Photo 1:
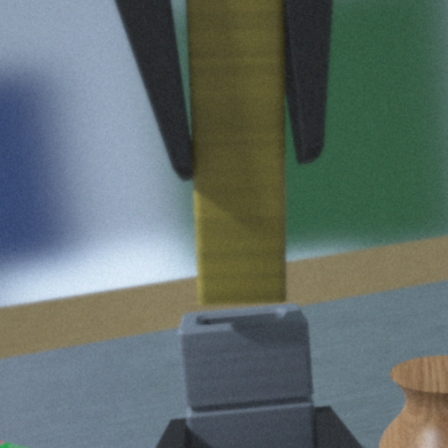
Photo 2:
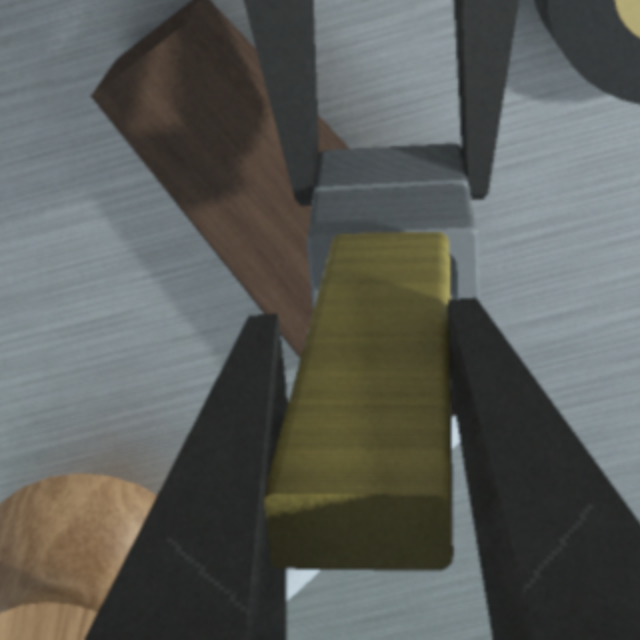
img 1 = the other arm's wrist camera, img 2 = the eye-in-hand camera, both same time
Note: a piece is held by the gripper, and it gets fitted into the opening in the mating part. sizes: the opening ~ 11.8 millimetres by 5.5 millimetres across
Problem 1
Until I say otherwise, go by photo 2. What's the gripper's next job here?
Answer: Tilt the piece's back end 4° to the right and 5° away from the viewer, pivoting on its tip. Shift the piece 5 mm away from the viewer. Then slide it straight in.
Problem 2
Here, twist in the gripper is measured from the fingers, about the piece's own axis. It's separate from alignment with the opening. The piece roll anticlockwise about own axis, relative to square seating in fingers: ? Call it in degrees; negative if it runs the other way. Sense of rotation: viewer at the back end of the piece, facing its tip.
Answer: -1
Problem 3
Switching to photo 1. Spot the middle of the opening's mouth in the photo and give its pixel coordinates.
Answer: (241, 316)
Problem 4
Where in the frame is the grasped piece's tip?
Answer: (241, 298)
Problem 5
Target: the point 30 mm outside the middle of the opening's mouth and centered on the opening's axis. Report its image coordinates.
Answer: (222, 100)
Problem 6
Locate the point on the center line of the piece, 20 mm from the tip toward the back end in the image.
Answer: (238, 145)
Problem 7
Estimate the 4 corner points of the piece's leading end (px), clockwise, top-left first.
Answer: (199, 294), (283, 291), (287, 302), (197, 305)
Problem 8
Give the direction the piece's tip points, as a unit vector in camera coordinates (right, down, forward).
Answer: [0.02, 0.98, 0.21]
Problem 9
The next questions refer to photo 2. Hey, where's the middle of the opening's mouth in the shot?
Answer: (394, 282)
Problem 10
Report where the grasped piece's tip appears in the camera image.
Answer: (390, 257)
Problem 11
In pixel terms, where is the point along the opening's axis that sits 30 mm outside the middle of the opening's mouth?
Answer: (401, 488)
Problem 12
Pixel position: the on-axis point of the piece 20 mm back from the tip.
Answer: (377, 362)
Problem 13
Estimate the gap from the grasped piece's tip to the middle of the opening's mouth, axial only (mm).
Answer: 4
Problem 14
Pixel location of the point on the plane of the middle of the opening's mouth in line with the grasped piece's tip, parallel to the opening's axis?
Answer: (390, 240)
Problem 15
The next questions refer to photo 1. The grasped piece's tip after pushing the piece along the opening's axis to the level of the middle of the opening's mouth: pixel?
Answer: (244, 324)
